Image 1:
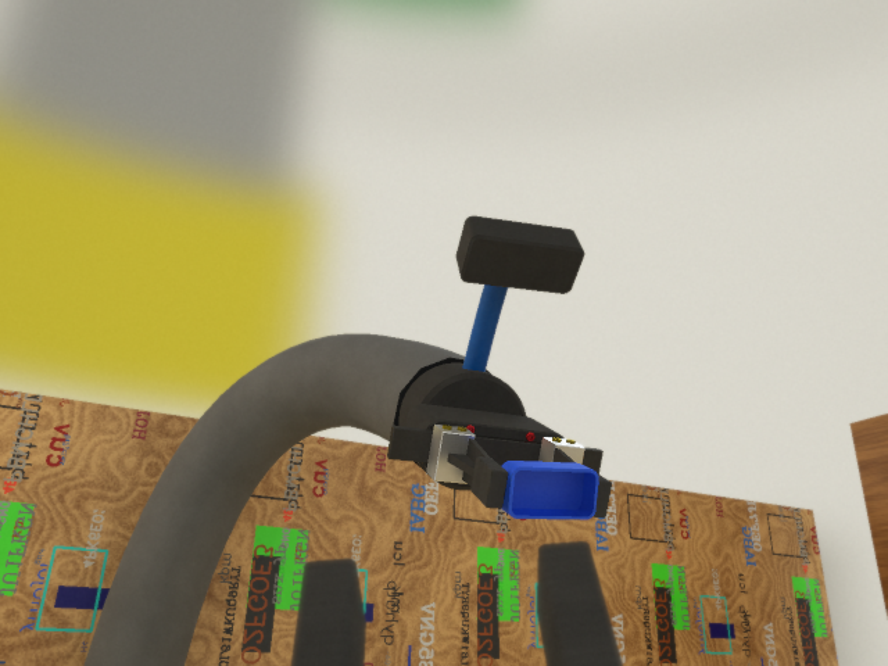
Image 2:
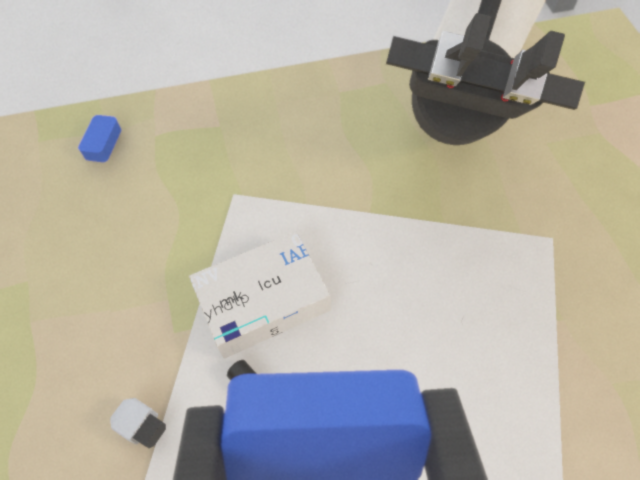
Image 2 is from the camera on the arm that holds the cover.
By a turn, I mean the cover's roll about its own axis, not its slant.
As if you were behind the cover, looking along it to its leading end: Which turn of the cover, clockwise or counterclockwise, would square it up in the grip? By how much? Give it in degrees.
Counterclockwise, 4°
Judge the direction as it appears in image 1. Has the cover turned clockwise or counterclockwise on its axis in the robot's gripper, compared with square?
Counterclockwise
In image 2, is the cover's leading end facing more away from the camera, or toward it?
Away
